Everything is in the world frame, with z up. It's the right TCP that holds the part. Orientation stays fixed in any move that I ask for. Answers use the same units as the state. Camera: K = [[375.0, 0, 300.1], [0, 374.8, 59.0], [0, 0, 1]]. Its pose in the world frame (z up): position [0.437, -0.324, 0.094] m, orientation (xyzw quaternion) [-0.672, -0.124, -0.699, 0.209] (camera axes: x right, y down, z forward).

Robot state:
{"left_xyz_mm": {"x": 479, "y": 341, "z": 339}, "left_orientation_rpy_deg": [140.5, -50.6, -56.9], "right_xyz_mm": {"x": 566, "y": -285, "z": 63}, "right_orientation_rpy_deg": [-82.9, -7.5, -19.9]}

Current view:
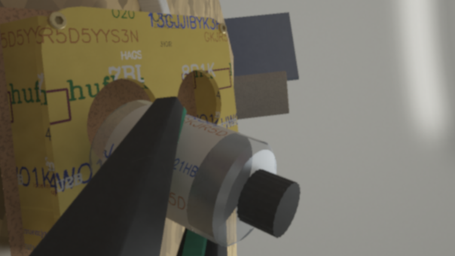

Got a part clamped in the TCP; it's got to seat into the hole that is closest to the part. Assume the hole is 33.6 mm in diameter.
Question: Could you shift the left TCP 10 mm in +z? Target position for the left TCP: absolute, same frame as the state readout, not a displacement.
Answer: {"x": 479, "y": 341, "z": 349}
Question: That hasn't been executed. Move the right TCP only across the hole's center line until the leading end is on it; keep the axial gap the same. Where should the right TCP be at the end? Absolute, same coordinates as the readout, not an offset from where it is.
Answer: {"x": 568, "y": -277, "z": 66}
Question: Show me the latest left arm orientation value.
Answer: [140.5, -50.6, -56.9]
